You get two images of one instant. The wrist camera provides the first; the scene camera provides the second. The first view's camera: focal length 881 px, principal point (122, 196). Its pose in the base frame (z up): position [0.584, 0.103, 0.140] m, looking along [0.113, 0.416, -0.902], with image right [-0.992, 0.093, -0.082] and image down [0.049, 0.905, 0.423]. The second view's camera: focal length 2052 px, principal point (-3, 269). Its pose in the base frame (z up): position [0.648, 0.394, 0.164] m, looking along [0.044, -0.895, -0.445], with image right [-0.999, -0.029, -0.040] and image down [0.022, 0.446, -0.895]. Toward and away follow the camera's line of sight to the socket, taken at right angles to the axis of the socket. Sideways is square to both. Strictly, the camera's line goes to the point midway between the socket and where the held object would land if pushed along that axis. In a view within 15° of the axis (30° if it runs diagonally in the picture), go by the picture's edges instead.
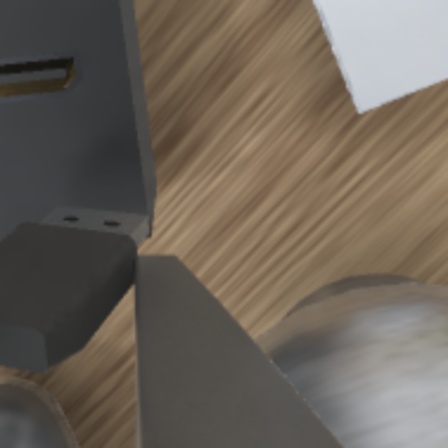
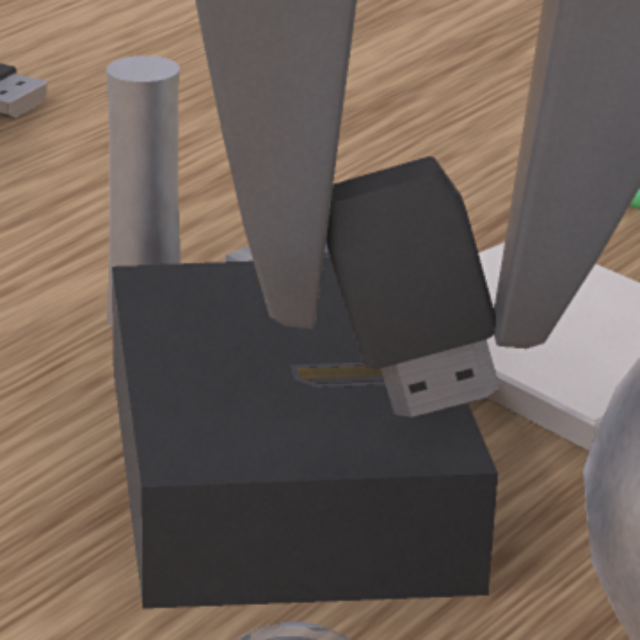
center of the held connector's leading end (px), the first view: (104, 223)
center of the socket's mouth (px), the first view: (27, 78)
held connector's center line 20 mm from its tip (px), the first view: (42, 288)
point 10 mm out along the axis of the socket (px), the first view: (13, 101)
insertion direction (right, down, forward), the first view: [0.08, -0.42, 0.90]
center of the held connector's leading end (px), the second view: (447, 400)
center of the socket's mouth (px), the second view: (350, 374)
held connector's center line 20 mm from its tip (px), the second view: (408, 268)
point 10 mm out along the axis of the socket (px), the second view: (352, 312)
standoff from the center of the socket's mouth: 7 mm
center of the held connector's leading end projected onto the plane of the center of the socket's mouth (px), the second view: (443, 448)
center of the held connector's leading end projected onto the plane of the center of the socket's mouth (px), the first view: (109, 202)
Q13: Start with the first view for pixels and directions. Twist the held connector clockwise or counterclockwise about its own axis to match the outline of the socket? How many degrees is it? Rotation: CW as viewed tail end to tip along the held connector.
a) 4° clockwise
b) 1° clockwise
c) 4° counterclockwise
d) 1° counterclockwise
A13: c
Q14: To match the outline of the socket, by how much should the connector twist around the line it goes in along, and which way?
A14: Anticlockwise, 4°.
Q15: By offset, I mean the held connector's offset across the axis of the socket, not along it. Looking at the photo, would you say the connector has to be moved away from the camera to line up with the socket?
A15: No
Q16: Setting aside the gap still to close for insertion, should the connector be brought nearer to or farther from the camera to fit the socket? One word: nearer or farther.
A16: nearer
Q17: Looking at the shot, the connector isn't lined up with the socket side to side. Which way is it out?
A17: Right
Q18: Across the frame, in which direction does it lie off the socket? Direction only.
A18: right
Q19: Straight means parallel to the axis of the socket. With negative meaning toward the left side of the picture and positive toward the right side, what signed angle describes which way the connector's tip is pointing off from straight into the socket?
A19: +16°
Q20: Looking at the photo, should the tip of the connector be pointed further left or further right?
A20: It should be pointed further left.
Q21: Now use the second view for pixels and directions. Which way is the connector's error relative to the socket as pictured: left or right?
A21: Right
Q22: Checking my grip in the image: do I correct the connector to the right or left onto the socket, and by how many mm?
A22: Left, 13 mm
